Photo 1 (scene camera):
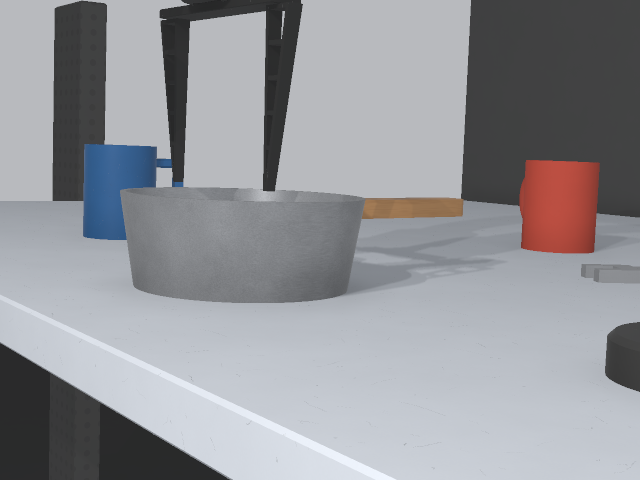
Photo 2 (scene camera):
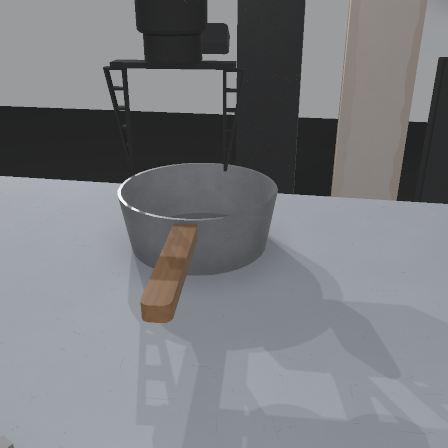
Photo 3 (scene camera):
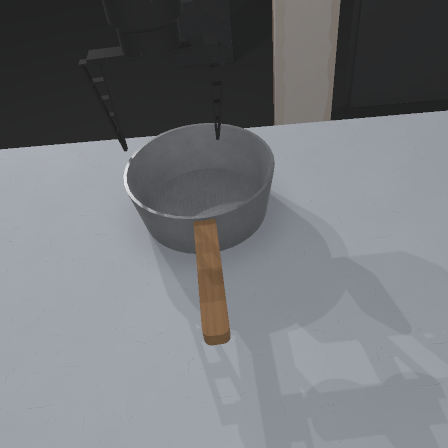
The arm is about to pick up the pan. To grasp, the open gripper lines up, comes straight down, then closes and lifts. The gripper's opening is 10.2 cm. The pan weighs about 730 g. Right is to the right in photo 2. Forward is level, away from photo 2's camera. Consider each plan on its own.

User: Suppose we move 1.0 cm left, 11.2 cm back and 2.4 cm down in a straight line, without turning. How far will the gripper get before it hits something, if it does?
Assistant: About 3.4 cm

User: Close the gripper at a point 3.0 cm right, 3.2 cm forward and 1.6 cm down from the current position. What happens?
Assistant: It slips out as the fingers close.

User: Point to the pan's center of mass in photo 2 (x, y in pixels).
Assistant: [198, 225]
